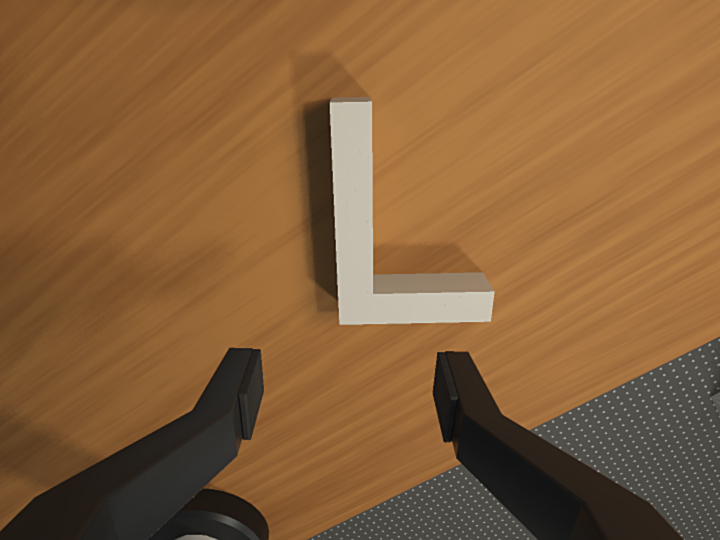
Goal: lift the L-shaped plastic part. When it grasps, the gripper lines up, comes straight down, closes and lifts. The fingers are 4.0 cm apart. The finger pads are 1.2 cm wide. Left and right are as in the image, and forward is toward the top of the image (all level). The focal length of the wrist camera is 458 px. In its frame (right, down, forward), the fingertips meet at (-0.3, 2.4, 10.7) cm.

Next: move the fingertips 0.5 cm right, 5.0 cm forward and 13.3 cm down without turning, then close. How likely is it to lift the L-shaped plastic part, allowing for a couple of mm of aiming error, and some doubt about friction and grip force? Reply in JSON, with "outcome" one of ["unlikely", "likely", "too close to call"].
{"outcome": "likely"}

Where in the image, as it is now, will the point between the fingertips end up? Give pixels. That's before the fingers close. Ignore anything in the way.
(363, 94)

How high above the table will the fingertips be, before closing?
0.5 cm

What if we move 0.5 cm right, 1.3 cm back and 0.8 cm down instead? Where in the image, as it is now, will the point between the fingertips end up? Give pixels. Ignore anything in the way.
(367, 391)

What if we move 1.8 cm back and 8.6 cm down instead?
(351, 277)

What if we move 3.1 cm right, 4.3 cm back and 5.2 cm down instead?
(434, 376)

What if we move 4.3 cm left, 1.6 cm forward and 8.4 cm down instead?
(237, 199)
